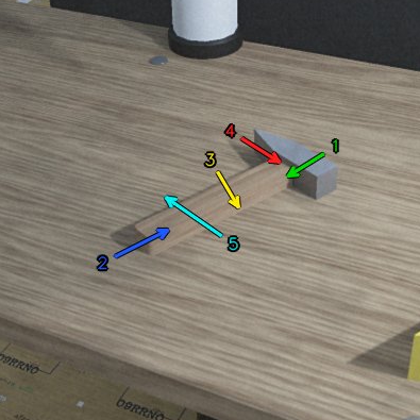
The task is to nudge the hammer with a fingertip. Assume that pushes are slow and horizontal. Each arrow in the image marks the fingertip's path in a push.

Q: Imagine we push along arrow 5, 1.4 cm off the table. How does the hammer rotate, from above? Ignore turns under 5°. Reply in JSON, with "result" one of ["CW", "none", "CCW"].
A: {"result": "CW"}
